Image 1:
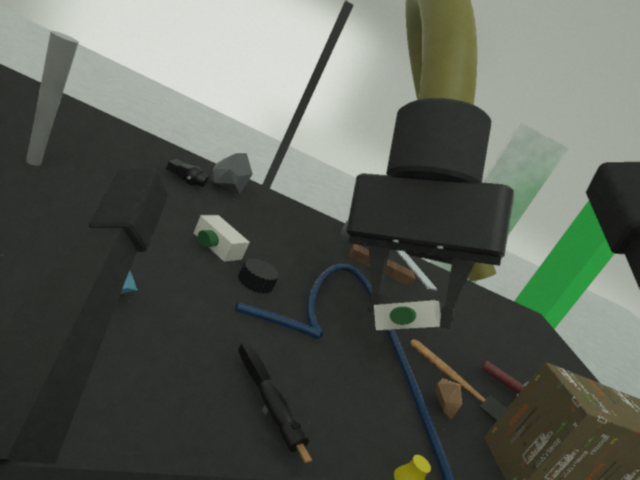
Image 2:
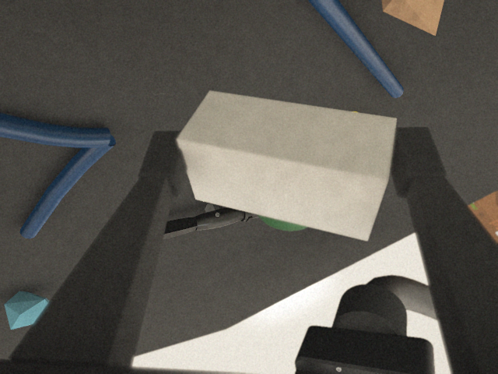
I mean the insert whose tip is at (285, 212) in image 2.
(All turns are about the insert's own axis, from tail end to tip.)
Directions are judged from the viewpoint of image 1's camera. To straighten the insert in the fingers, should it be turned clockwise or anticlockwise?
Clockwise
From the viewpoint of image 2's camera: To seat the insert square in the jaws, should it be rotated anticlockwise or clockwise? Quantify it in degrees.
Anticlockwise, 16°
